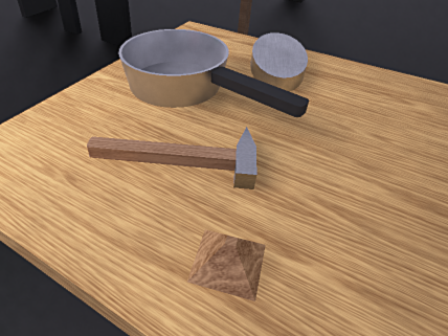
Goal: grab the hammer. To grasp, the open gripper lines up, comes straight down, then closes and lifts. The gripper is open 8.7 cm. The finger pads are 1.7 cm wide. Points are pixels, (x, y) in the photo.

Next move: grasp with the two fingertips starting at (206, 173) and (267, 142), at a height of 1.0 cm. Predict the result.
It's held firmly, and lifts cleanly.
